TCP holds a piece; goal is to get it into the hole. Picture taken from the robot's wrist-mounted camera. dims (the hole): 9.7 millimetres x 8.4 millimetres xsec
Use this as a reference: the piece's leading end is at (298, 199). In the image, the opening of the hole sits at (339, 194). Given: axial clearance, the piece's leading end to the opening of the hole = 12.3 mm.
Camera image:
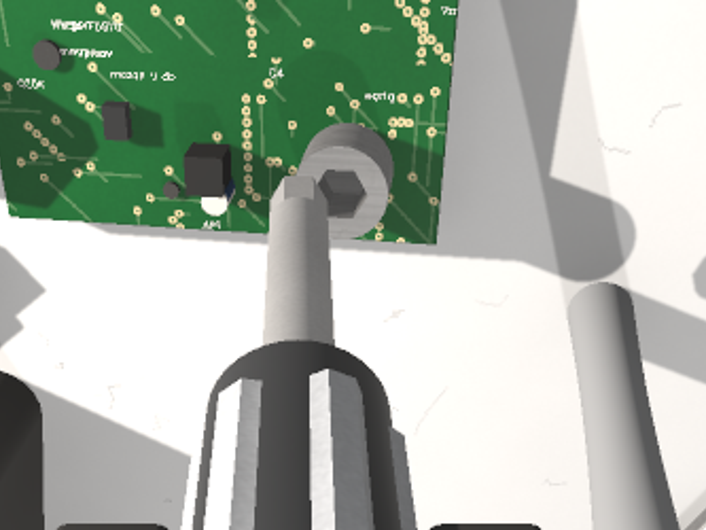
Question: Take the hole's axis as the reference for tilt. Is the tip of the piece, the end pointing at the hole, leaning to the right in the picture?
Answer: No
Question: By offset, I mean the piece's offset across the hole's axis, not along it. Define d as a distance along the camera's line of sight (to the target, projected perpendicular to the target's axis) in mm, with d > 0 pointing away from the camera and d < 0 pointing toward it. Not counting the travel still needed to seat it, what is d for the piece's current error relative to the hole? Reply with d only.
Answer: -2
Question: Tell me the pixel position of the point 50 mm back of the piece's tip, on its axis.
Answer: (298, 362)
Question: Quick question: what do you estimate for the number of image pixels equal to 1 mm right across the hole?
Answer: 5.9
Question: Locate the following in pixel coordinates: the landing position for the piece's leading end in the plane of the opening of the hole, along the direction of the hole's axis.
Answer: (309, 170)
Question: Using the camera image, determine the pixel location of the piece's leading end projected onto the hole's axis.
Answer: (330, 223)
